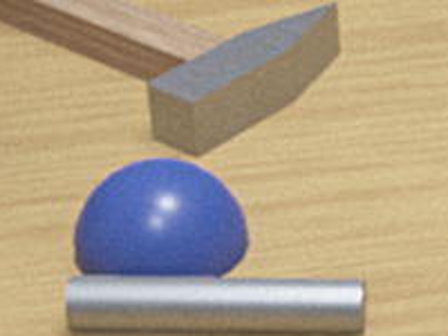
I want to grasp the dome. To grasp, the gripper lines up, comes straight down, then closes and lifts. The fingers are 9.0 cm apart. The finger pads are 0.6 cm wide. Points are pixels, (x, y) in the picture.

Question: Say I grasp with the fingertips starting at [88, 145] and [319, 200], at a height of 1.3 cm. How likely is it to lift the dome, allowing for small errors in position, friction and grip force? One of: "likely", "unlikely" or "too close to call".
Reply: unlikely
